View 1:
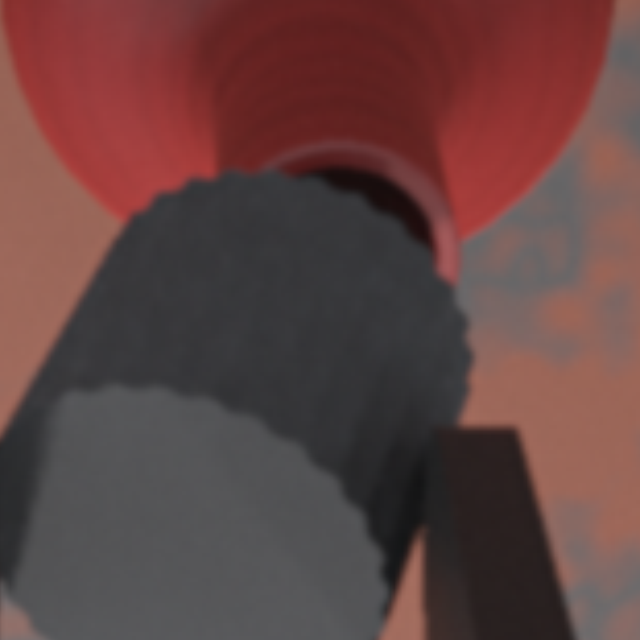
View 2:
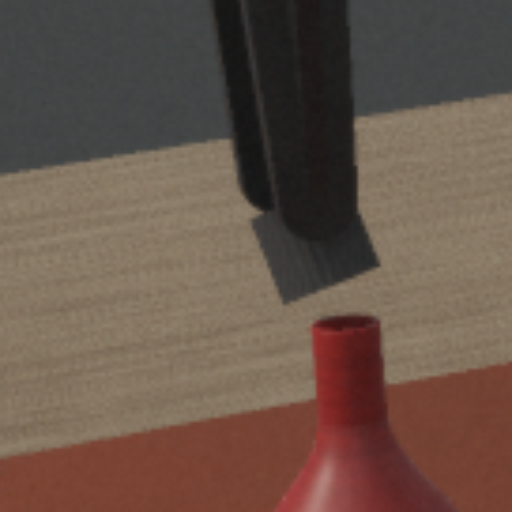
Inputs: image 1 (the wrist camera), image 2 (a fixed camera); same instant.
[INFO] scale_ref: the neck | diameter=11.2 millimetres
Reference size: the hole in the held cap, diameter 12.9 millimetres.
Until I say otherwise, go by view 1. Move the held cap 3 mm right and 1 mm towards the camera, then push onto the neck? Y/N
No. Tilt the held cap's tail end 19 deg right and 12 deg towards the camera, pivoting on its leading end. Then make that move, and push it straight on.
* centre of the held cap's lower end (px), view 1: (284, 331)
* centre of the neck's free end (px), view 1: (338, 259)
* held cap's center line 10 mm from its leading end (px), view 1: (215, 479)
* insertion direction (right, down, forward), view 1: [0.00, -0.31, 0.95]
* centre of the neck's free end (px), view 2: (345, 322)
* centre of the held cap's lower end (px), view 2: (332, 285)
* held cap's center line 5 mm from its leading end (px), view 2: (320, 256)
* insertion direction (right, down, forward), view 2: [0.07, 0.97, 0.22]
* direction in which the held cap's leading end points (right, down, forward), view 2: [0.37, 0.93, -0.01]
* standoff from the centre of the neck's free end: 6 mm
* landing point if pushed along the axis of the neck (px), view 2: (335, 319)
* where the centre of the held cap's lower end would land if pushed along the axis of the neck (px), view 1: (281, 277)
